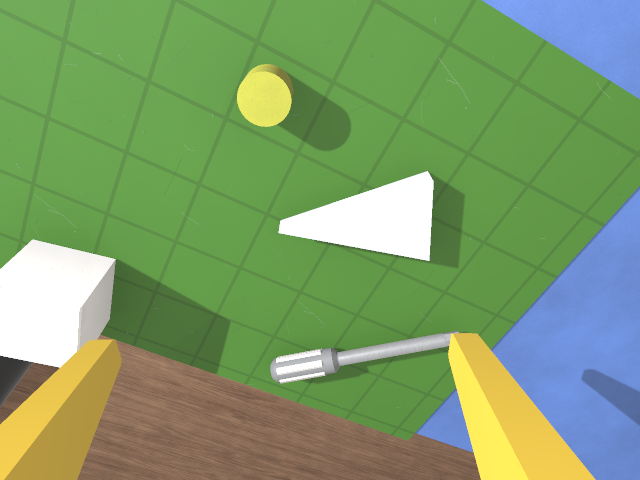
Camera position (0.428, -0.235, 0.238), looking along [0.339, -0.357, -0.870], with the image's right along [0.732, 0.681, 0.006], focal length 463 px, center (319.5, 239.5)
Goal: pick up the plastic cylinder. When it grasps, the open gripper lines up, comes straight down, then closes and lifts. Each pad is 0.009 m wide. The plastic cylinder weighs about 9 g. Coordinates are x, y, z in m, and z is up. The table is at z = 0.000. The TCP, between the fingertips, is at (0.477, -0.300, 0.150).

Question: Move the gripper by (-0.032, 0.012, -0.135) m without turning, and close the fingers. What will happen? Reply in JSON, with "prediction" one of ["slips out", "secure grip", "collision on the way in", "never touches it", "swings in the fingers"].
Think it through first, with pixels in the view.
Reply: Open fingertips: (178, 100) and (354, 96)
Their height above the table: 0.015 m
Way in: clear.
The fingers overlap it by 0.005 m from their tips.
Width at the pads: 0.024 m
Once gripped, the pads press on it head-on.
Weight: about 9 g
Center of mass: (266, 95), 0.001 m horizontally from the middle of where it's gripped
The pads can hold that.
Answer: {"prediction": "secure grip"}

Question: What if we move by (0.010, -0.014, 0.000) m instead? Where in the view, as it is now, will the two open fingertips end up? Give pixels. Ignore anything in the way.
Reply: (122, 396) and (431, 391)

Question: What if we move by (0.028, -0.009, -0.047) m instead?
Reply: (221, 313) and (448, 309)

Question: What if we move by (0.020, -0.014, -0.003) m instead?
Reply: (158, 405) and (453, 400)

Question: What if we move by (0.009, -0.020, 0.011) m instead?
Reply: (90, 441) and (420, 436)

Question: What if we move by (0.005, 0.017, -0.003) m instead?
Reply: (175, 313) and (513, 307)

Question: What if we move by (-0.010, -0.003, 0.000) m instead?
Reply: (78, 336) and (415, 330)

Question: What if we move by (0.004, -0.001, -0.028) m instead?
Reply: (160, 293) and (430, 288)
